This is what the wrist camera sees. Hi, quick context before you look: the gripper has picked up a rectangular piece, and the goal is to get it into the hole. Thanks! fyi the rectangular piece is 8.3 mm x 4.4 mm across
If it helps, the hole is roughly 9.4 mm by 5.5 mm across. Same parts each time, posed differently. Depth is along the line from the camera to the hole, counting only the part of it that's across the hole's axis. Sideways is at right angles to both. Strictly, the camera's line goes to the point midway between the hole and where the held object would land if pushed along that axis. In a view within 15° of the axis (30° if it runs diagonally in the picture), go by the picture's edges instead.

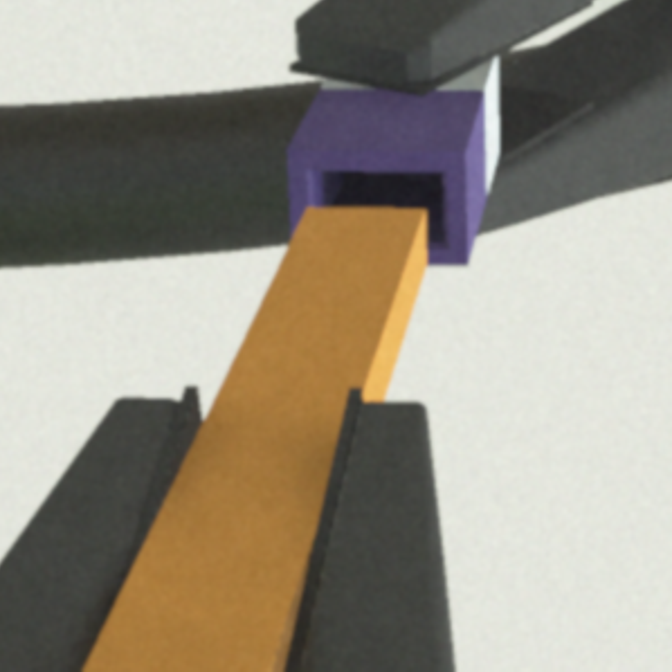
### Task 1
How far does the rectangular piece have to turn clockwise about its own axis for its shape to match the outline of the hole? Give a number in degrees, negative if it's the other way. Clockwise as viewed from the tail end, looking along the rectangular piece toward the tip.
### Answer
0.0

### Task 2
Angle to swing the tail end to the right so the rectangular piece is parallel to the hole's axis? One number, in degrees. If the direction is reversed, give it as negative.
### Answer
0.0
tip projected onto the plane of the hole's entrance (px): (378, 208)

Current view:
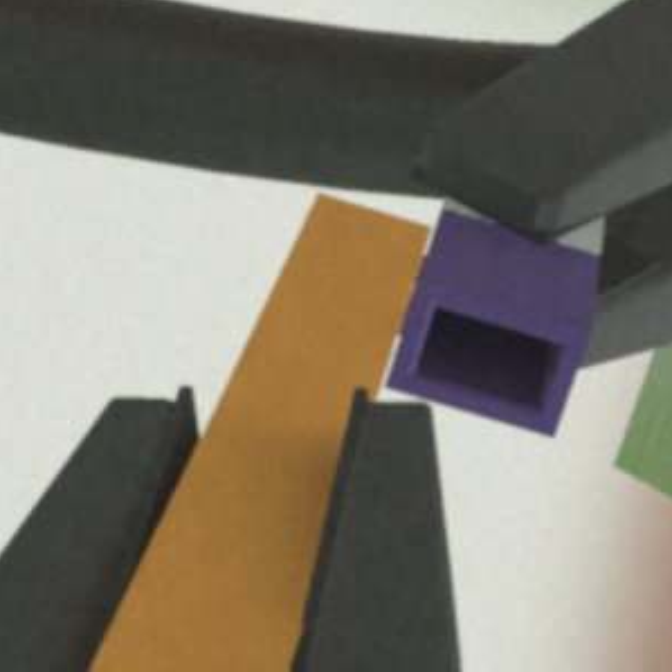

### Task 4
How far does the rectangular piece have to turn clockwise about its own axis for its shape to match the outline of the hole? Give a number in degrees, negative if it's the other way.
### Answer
0.2

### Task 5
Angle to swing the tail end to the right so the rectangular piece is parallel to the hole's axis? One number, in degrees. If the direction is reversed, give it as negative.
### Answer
0.0
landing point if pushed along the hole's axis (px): (368, 233)

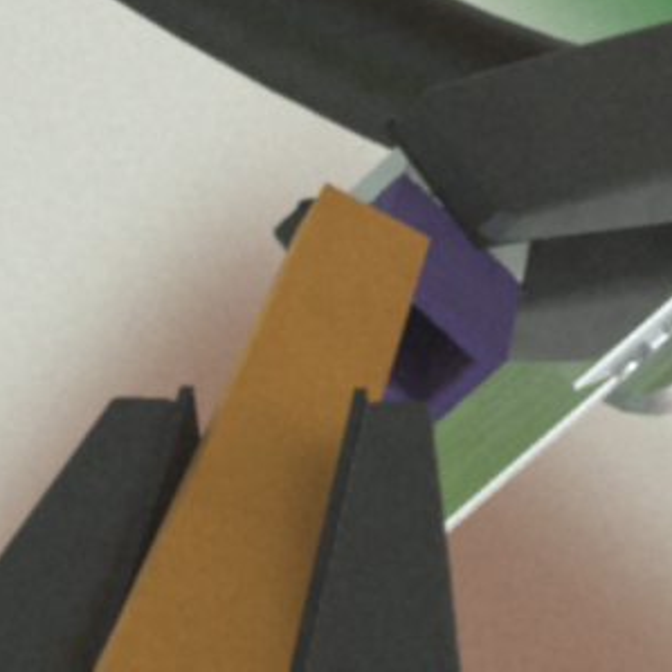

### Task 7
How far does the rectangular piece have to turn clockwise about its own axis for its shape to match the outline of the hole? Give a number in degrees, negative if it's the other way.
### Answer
15.3

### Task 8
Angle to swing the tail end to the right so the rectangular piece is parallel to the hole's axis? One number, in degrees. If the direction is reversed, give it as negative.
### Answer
0.0
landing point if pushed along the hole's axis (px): (364, 231)

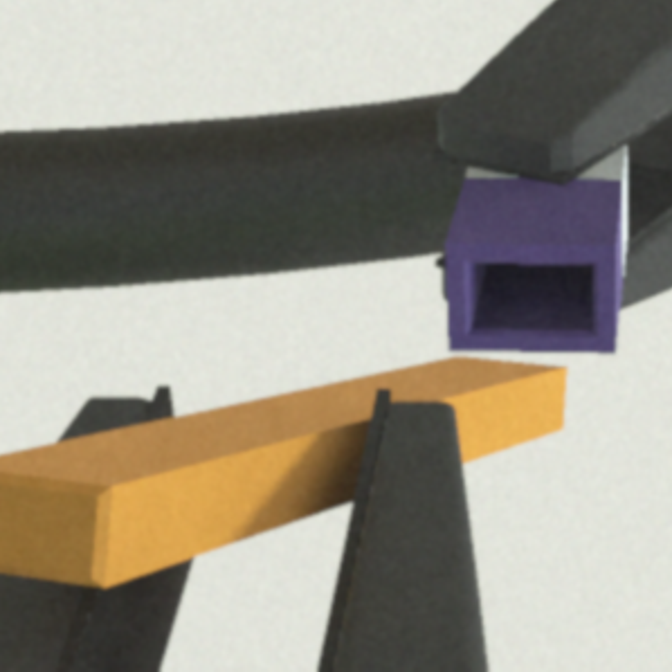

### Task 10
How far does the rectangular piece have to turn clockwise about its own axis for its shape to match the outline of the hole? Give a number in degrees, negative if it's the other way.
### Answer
0.0

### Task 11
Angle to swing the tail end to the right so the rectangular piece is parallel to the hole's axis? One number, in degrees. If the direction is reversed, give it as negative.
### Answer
19.9
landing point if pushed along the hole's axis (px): (526, 317)

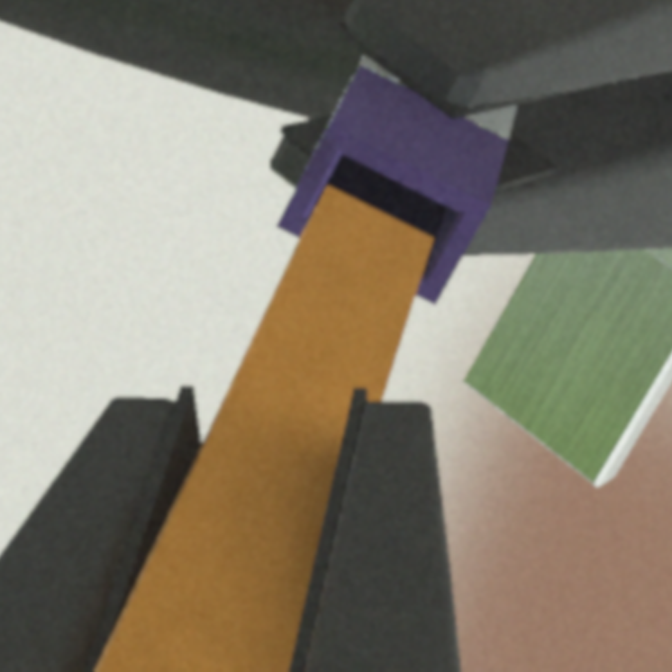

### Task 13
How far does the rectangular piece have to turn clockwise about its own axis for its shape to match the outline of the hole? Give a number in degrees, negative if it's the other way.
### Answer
0.0

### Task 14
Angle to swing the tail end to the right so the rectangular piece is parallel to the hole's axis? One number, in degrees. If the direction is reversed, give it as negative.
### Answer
0.0
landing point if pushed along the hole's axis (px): (375, 215)

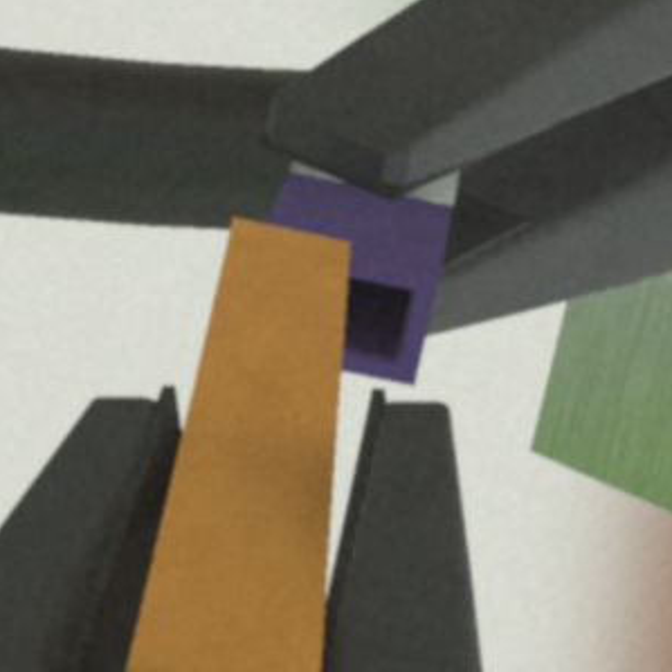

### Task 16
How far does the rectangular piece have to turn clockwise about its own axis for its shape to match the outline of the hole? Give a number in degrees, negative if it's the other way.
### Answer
-1.9

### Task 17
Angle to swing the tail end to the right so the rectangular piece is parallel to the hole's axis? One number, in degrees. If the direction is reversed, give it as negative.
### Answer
-4.4
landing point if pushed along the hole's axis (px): (287, 250)

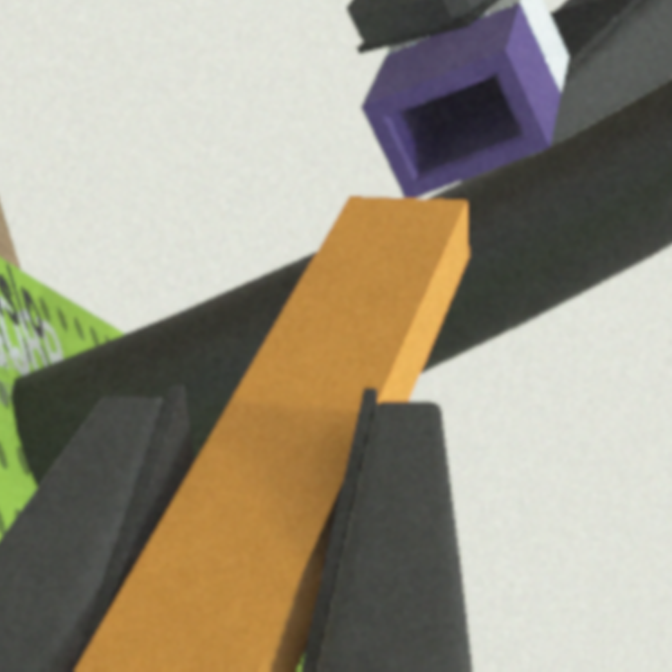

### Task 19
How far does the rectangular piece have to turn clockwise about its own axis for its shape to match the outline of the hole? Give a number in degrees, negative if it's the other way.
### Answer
-22.9

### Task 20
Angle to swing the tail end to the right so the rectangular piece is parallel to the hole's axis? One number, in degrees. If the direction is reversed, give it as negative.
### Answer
3.2
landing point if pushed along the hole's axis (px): (449, 111)
